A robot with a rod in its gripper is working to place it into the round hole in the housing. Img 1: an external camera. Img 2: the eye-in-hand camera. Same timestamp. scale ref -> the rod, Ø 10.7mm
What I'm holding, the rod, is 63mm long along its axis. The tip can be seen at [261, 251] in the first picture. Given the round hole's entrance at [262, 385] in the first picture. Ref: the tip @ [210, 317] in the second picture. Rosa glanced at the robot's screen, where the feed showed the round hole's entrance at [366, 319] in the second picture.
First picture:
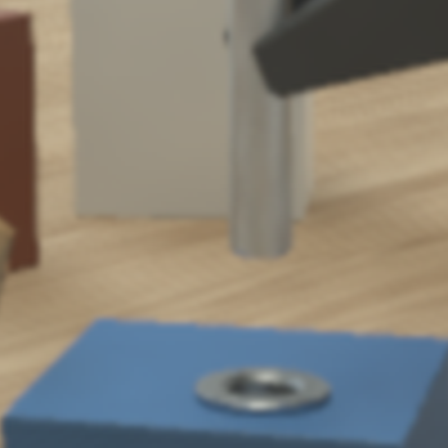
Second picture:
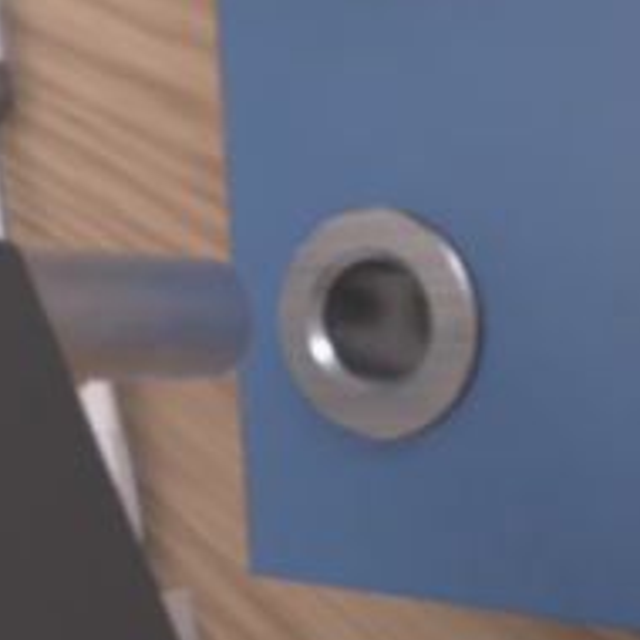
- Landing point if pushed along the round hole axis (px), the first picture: [262, 385]

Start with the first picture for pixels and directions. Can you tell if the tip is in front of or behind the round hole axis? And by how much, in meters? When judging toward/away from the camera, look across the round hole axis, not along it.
0.0000 m
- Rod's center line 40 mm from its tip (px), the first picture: [259, 21]
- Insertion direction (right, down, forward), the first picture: [0.04, 0.98, 0.19]
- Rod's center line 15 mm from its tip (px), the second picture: [86, 315]
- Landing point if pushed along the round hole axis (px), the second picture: [366, 319]
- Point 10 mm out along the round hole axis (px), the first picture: [261, 329]
